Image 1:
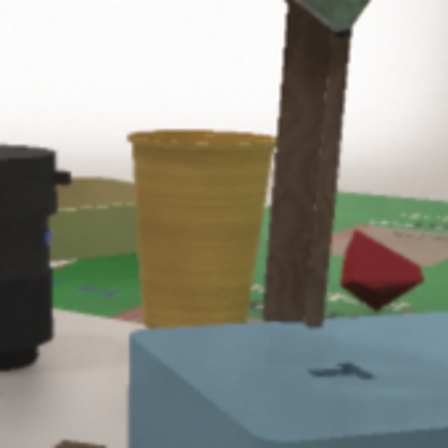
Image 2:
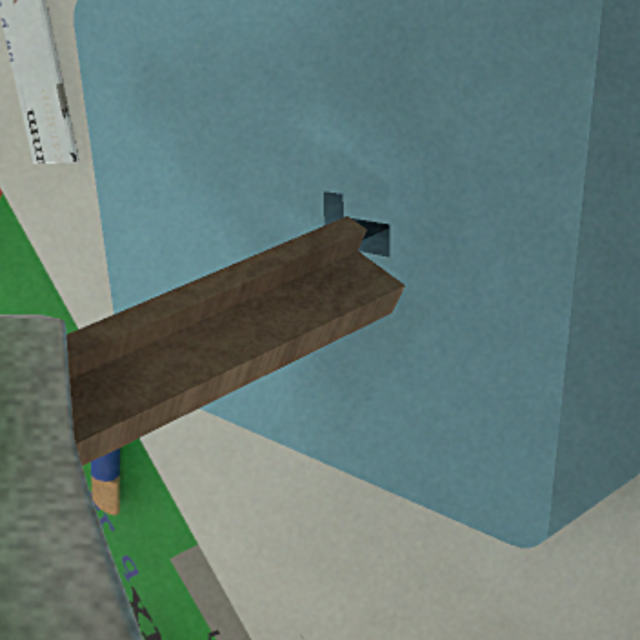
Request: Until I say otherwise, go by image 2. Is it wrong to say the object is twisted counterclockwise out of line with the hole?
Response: Yes
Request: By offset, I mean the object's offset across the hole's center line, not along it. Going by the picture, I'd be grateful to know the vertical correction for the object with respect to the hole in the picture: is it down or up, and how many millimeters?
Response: Up, 5.2 mm
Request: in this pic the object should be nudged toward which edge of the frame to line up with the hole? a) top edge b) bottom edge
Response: a
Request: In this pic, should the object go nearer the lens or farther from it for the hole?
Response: Farther
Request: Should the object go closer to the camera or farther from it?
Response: Farther
